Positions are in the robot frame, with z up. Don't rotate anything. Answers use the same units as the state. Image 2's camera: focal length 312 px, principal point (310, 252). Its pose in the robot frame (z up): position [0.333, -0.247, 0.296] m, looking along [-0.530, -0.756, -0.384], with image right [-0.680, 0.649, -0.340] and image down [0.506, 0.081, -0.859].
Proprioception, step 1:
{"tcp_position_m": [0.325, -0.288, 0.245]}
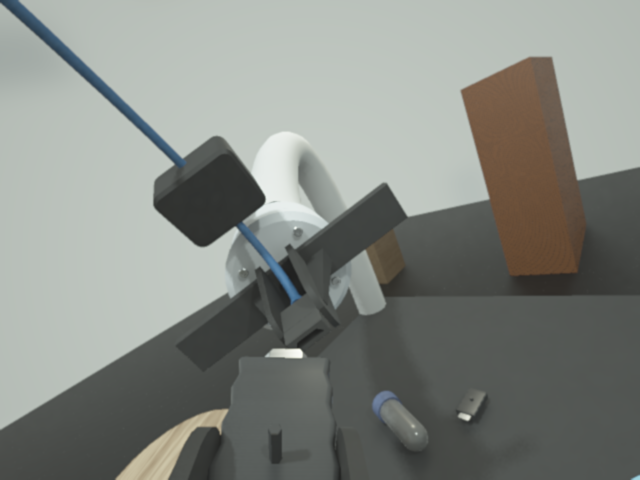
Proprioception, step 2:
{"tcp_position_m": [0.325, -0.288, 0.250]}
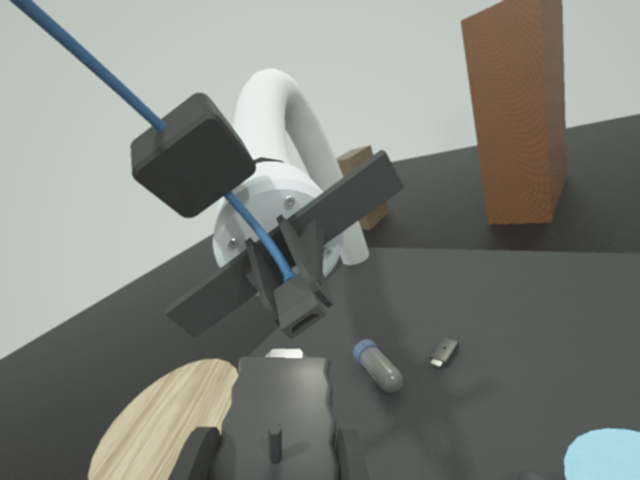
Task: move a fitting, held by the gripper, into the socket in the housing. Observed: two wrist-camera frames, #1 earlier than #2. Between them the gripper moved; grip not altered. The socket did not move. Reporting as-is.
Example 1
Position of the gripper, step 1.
[0.325, -0.288, 0.245]

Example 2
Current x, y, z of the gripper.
[0.325, -0.288, 0.250]
